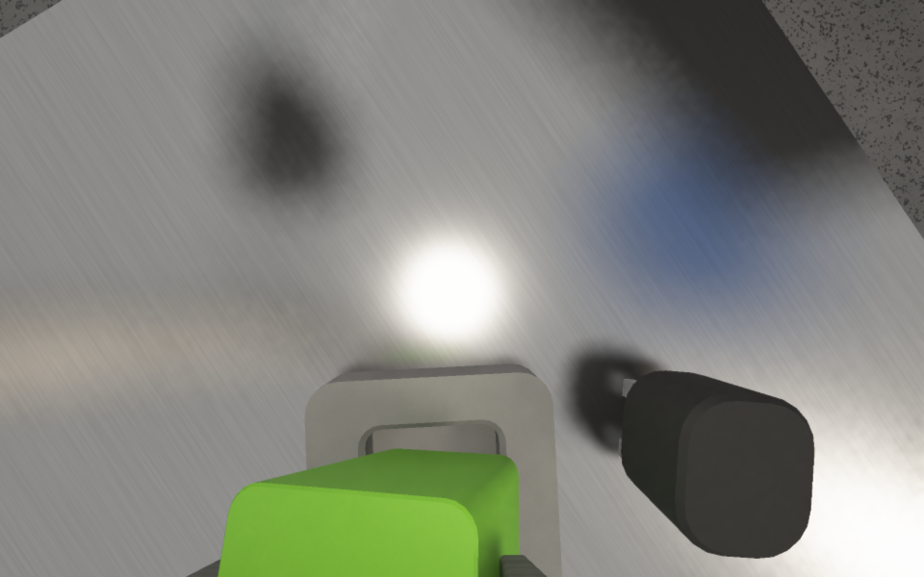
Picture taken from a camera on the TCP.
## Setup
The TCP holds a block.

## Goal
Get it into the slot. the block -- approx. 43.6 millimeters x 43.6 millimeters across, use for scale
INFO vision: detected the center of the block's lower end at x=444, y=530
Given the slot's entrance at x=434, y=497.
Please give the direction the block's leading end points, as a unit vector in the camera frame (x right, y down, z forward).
[0.22, 0.27, 0.94]
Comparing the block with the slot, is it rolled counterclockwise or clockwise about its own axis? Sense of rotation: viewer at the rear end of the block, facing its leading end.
clockwise
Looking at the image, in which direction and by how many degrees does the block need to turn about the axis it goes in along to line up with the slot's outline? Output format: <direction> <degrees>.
counterclockwise 3.1
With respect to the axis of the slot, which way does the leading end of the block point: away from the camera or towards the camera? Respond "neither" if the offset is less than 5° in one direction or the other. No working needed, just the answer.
away
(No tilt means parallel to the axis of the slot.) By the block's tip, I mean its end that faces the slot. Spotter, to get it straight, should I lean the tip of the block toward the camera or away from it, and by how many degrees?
Toward the camera, 14.0°
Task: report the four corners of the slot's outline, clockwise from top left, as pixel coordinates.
x=363, y=432, x=499, y=424, x=505, y=561, x=369, y=570
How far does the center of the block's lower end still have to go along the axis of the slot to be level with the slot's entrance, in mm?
13.3 mm
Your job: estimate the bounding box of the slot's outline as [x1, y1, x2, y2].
[363, 424, 505, 570]
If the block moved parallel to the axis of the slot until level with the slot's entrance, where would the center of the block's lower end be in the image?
x=445, y=507
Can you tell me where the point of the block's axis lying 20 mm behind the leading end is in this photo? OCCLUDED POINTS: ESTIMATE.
x=423, y=553
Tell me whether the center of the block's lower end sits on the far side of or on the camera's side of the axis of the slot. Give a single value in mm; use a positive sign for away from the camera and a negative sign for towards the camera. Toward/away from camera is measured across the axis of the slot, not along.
3.3
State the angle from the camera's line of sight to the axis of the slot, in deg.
25.4
